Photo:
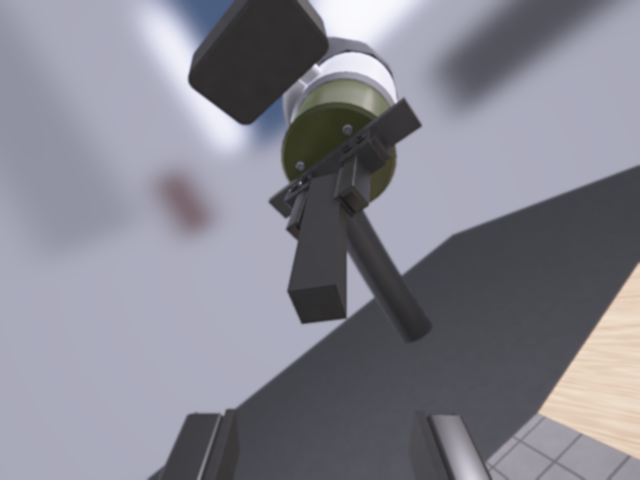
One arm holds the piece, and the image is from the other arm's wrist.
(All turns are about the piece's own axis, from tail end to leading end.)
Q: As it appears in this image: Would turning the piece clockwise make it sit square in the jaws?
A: no

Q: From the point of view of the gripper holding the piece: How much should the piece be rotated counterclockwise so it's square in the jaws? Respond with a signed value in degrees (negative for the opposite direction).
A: -26

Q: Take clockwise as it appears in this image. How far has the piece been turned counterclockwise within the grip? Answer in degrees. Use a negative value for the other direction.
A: -26

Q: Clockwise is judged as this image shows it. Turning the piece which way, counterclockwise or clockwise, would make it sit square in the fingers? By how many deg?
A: 26° counterclockwise

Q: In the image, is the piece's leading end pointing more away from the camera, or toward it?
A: toward
